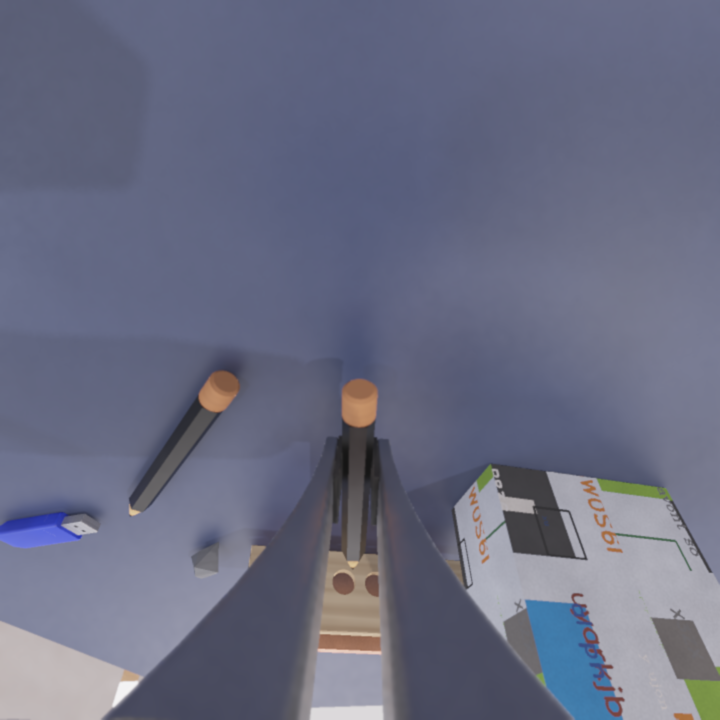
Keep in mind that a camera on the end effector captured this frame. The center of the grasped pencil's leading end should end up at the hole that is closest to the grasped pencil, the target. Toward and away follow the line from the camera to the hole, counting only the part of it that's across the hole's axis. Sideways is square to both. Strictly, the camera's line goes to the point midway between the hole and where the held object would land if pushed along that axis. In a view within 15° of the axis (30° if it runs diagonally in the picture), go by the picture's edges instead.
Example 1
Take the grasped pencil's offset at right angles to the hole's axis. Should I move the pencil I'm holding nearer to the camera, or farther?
I should move it farther.
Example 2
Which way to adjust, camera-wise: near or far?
Far.
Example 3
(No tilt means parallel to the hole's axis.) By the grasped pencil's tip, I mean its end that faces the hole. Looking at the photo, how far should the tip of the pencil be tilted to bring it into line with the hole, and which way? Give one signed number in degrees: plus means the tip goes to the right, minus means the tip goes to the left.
-10.7°
